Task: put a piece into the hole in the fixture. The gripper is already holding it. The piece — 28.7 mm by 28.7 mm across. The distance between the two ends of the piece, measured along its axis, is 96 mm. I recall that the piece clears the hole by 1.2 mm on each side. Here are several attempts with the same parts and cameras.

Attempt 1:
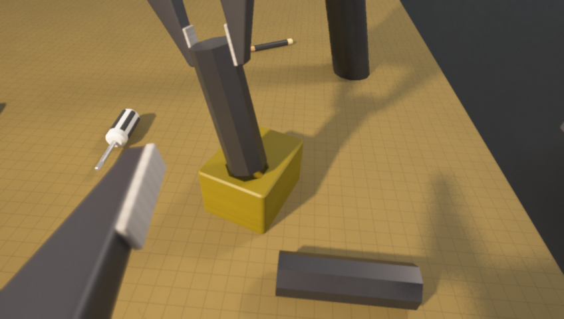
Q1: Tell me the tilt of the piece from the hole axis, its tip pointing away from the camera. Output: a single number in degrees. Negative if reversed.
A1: -10

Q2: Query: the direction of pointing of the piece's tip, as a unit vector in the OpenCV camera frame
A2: [0.19, 0.82, 0.54]

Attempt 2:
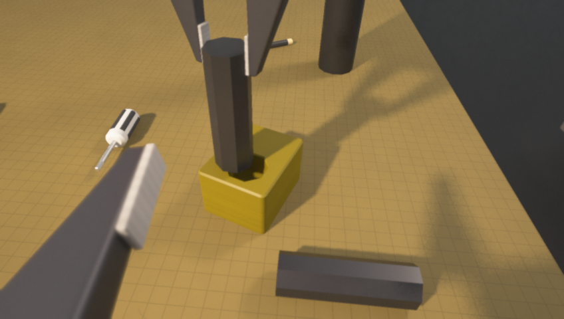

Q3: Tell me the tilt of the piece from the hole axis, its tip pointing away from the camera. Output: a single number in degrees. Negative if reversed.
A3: 0

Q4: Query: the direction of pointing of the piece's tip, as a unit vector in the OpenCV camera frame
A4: [-0.03, 0.75, 0.66]

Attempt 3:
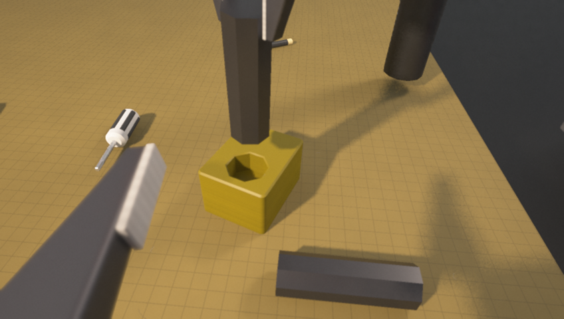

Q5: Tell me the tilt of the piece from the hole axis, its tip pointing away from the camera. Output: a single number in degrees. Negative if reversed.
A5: 7

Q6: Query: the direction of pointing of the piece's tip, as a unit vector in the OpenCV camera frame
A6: [-0.04, 0.67, 0.75]

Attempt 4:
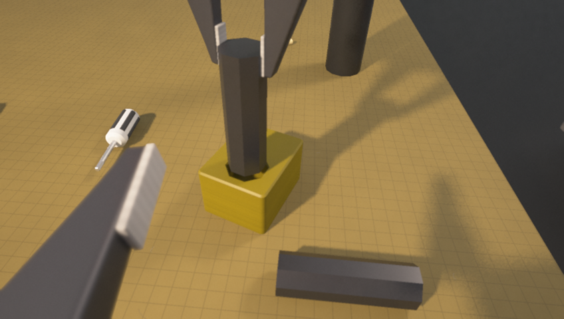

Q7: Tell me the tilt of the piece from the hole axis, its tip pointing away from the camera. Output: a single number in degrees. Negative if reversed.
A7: 0

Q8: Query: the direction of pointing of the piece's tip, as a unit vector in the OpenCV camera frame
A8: [-0.03, 0.75, 0.66]

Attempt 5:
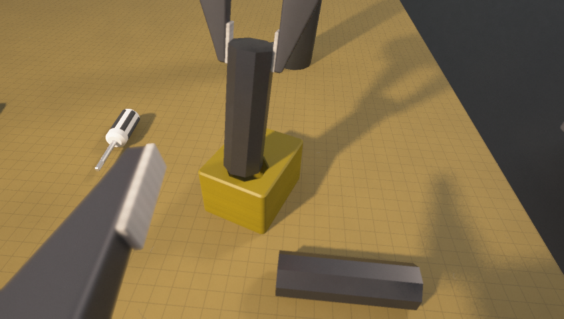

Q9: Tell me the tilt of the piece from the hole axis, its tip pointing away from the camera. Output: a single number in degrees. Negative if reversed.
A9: -6

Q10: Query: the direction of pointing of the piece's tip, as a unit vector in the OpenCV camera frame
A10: [-0.12, 0.82, 0.56]

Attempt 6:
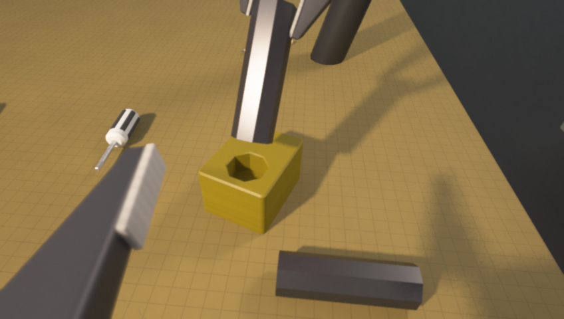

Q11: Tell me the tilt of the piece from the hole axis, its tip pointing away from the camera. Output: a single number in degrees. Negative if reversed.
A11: -32

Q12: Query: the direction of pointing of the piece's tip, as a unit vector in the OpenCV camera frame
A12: [-0.19, 0.97, 0.15]

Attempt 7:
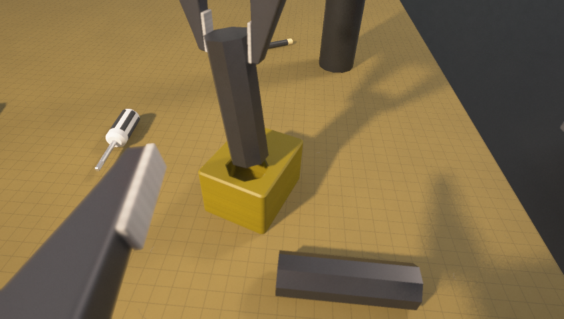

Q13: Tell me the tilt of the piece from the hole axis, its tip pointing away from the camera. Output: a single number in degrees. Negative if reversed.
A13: -5

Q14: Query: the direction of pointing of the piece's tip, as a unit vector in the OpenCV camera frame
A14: [0.09, 0.80, 0.60]

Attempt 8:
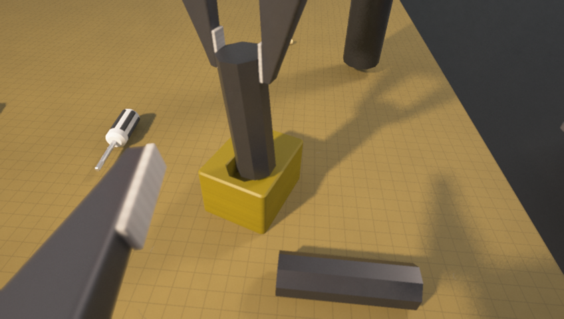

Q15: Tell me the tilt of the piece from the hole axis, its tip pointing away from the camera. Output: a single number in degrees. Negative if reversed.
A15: 0

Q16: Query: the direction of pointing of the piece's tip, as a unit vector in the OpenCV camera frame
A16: [0.06, 0.74, 0.67]
